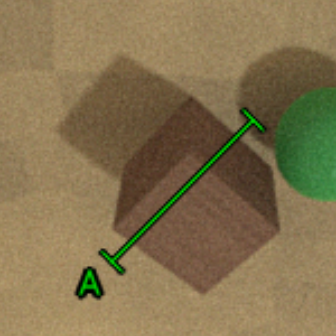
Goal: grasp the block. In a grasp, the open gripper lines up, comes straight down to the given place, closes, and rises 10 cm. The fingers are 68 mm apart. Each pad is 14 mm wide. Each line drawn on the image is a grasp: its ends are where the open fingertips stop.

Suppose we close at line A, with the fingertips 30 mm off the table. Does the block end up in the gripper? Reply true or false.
true
